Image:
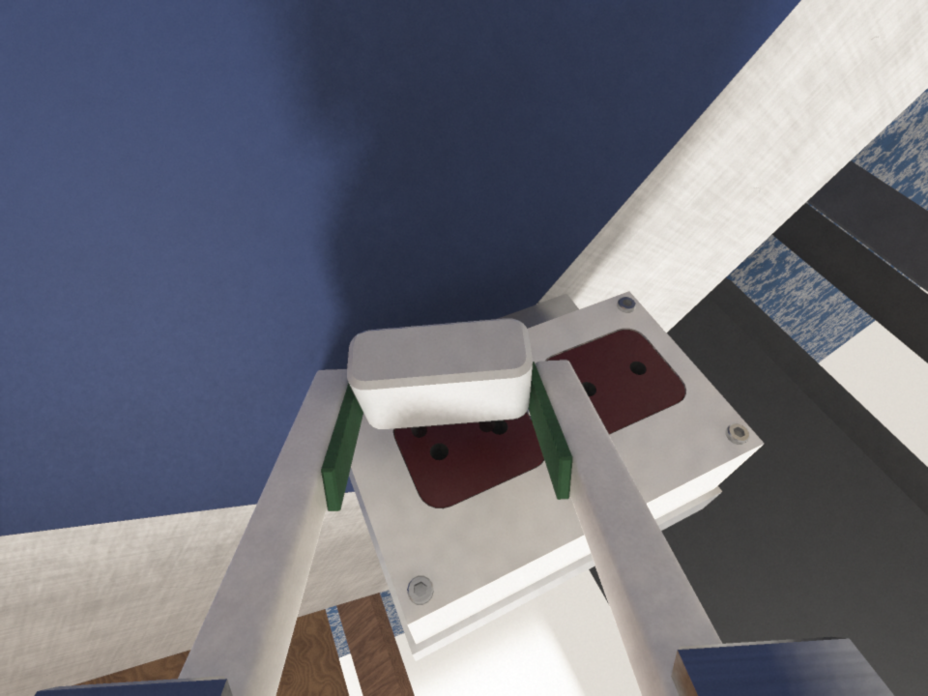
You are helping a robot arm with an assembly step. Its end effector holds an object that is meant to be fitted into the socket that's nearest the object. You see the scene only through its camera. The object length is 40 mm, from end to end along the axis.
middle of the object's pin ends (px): (453, 428)
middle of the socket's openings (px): (469, 438)
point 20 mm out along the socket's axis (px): (471, 403)
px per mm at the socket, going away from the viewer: 3.2
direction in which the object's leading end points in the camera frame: [0.06, 0.56, 0.83]
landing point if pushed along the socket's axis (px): (453, 435)
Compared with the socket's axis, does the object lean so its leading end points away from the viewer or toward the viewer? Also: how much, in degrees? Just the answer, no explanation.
2 degrees away
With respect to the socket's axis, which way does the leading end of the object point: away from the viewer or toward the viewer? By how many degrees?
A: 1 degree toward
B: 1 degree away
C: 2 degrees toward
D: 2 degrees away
D
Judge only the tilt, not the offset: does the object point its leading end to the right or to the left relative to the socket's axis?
right
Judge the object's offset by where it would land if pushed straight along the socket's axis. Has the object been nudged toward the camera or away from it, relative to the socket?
Away from it
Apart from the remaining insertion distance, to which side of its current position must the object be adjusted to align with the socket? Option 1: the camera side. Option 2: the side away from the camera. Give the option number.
1
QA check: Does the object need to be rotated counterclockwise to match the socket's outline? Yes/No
Yes
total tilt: 5 degrees
